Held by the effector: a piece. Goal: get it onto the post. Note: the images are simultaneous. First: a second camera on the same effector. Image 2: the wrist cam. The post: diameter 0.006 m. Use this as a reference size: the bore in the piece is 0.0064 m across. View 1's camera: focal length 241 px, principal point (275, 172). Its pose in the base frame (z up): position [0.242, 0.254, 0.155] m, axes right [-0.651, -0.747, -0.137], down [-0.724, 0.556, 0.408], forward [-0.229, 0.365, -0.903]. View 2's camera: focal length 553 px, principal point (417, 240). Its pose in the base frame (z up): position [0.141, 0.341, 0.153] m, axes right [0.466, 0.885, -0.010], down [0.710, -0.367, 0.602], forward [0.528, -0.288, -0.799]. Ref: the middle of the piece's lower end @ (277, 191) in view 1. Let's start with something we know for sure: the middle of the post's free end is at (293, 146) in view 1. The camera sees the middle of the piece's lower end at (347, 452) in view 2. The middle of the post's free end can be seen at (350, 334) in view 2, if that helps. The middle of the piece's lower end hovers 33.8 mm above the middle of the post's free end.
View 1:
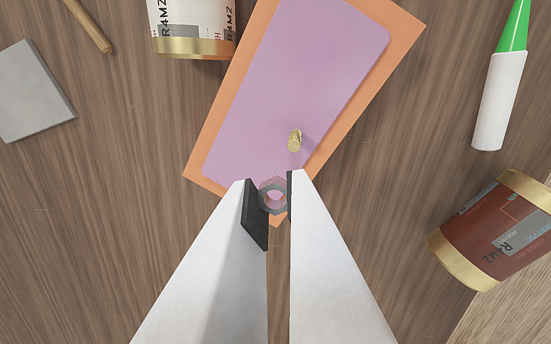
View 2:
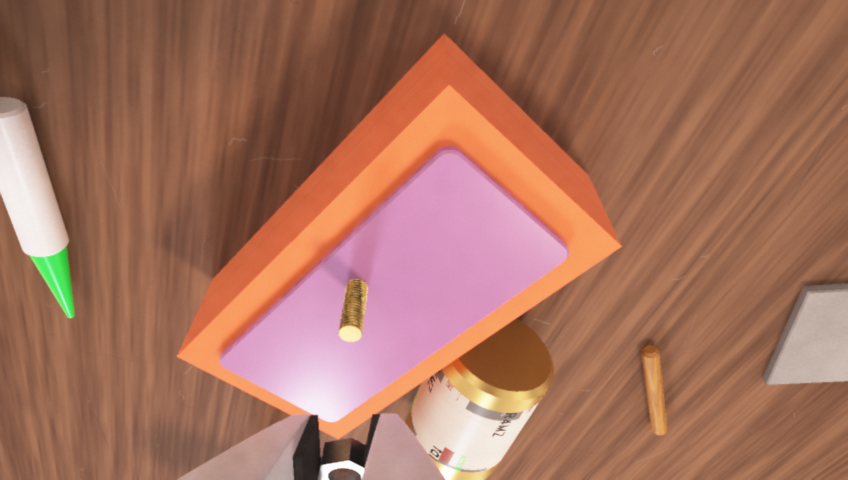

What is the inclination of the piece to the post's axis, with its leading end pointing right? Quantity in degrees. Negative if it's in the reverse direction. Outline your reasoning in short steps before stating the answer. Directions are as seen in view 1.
Leading end at (277, 191)
10 mm back along its center line: (272, 209)
If it were straight, that would be at (272, 209)
The difference has a component of 0.0 px right
At about 3.77 px/mm, that's 0.0 / 3.77 = 0.0 mm
Its rear end leans asin(0.0 / 10) = 0° that way
So: 0
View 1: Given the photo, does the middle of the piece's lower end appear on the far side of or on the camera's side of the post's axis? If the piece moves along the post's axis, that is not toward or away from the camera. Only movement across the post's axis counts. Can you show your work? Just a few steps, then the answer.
View 1: leading end at (277, 191), post at (293, 146)
View 2: leading end at (347, 452), post at (350, 334)
Let g be the gap along the axis, d the offset away from view 1's camera, and s the offset to the right in view 1
s ≈ -1.9 mm
In view 1 it looks 14.3 mm out along the axis: 0.32 g + 0.95 d + 0.03 s = 14.3
In view 2 it looks 22.6 mm out along the axis: 0.73 g - 0.66 d - 0.18 s = 22.6
Solving: g = 33.8 mm, d = 3.7 mm
So: Far side
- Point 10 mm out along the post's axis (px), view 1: (291, 154)
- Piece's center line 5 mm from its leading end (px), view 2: (344, 476)
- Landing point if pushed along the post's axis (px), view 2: (362, 326)
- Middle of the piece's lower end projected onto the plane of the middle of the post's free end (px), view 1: (287, 153)
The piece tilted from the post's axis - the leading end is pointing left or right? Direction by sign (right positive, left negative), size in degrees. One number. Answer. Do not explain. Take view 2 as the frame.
0
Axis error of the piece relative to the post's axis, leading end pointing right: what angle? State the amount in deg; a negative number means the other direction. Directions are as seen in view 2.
0
